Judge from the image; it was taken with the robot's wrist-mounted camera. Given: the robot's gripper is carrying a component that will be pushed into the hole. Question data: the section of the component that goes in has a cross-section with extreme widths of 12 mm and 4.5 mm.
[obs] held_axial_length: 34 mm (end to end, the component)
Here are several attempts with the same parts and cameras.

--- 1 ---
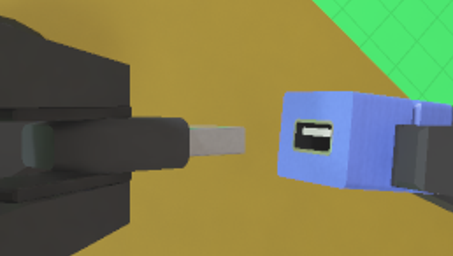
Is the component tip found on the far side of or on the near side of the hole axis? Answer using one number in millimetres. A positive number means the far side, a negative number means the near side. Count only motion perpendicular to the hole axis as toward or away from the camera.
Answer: -0.5

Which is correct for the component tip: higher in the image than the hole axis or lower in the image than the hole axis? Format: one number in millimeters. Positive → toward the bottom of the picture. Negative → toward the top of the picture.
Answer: 1.8

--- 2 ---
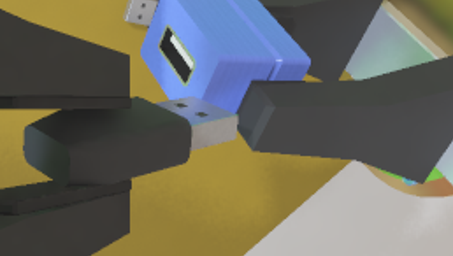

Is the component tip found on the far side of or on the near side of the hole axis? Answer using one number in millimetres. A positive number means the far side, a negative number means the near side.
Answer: -14.9

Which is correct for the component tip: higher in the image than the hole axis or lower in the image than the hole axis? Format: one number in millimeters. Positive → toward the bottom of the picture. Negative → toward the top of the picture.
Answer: 11.4

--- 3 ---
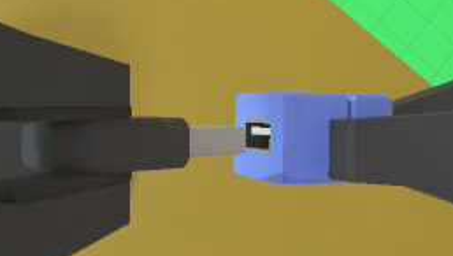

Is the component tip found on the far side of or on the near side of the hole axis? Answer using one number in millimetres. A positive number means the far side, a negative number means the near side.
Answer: -12.2

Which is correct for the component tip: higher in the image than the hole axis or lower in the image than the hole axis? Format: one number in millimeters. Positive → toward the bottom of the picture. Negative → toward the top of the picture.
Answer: 0.6

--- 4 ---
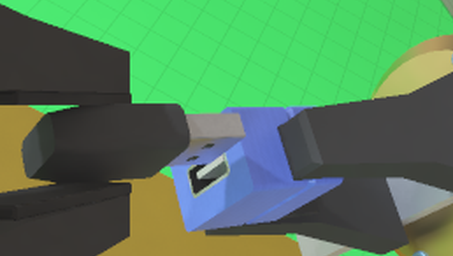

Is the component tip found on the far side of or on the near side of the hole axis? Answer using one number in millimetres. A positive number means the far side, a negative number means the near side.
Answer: -13.4

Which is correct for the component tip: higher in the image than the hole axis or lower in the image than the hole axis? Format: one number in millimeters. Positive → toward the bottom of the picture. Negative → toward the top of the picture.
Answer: -5.7

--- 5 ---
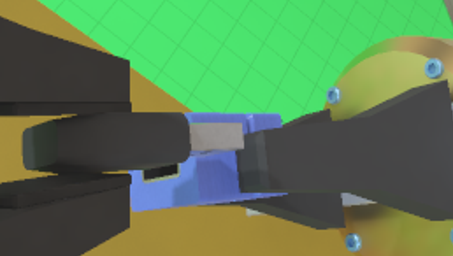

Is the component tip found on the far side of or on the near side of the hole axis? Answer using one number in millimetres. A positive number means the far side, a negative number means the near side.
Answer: -20.6

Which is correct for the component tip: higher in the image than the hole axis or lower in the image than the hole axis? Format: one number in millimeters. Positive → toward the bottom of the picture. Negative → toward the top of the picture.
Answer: -4.0

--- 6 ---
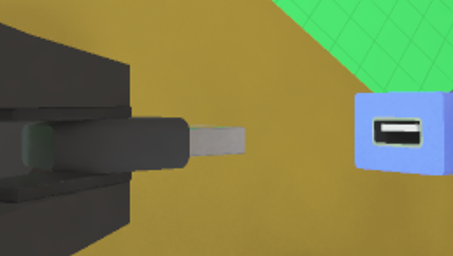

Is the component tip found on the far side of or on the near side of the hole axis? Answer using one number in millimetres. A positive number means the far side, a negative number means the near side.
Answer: 0.0

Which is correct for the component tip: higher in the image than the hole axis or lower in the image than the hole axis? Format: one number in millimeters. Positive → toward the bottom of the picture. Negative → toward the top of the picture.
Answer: 0.0
